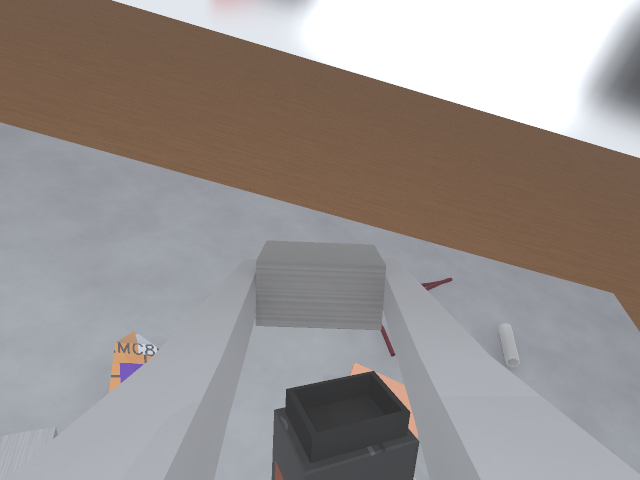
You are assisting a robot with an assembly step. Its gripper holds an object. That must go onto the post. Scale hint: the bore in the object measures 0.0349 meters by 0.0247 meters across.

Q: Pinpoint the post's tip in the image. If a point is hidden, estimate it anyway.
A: [346, 400]
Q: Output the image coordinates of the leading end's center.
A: [318, 311]
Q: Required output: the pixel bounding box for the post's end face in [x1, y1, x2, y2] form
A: [286, 370, 410, 437]
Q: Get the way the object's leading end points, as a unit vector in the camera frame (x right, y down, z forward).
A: [-0.04, 0.97, 0.22]
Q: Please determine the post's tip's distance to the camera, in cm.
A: 15.4 cm
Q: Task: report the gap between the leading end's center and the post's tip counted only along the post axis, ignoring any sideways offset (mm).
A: 27.8
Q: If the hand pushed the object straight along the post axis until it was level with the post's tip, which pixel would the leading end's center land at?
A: [313, 384]
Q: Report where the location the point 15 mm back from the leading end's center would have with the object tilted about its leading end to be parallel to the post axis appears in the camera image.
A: [321, 268]
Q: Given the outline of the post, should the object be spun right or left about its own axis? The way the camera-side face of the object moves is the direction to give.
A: Right
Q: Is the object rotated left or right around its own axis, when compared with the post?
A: Left
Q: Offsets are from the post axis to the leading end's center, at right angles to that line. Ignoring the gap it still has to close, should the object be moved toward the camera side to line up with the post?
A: Yes
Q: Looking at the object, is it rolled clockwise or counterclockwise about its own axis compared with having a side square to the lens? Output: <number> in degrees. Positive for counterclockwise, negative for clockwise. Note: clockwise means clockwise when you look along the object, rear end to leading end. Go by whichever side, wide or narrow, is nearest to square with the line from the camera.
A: +1
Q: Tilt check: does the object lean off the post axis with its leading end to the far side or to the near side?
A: Near side
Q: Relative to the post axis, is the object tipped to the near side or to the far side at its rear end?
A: Far side
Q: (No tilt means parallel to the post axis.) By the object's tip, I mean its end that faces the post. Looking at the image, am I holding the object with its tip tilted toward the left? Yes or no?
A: No
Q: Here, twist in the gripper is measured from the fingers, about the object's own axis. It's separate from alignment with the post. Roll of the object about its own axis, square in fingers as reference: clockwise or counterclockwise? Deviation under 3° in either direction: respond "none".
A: none
